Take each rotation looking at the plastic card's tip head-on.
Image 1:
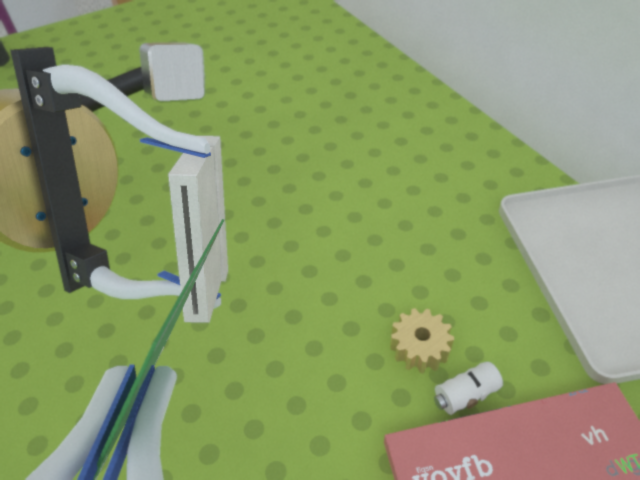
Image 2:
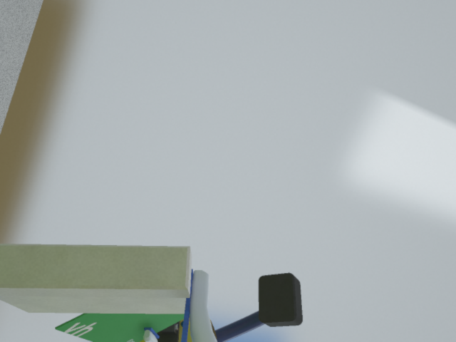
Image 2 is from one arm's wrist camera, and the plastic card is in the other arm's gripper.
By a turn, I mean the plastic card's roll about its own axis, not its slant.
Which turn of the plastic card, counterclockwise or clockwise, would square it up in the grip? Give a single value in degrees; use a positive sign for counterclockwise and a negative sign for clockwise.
-26
